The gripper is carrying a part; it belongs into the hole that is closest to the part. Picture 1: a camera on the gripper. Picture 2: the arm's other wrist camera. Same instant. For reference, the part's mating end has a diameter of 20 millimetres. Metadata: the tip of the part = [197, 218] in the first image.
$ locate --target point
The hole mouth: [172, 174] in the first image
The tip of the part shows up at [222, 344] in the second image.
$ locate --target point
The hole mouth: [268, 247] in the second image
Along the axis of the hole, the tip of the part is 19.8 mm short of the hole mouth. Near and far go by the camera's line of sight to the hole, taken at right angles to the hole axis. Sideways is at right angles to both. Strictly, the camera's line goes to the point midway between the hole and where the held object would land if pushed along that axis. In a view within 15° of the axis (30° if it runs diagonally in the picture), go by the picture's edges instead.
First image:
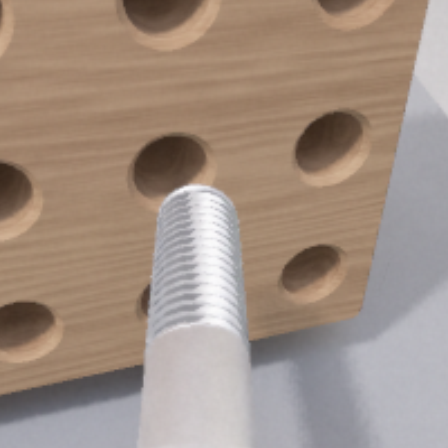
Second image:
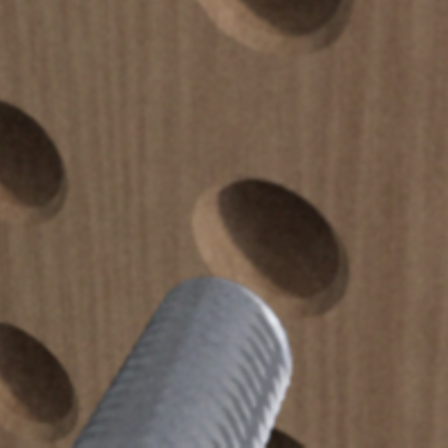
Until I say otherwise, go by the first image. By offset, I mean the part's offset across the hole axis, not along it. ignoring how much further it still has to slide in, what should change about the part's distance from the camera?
make it closer
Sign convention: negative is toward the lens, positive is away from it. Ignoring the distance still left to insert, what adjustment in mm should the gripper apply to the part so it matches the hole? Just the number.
-0.9
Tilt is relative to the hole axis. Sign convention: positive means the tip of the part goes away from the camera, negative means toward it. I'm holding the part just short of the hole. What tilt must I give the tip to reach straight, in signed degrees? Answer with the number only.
-11
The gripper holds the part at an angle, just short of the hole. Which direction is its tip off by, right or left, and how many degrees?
Right, 14 degrees
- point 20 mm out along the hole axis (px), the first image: [194, 217]
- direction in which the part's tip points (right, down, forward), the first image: [-0.01, -0.58, 0.81]
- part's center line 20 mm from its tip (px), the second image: [184, 420]
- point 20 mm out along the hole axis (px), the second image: [225, 342]
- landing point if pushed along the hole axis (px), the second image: [265, 250]
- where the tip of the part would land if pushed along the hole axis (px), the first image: [175, 175]
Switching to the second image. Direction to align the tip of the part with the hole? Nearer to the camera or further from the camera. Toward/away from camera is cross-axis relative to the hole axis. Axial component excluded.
nearer
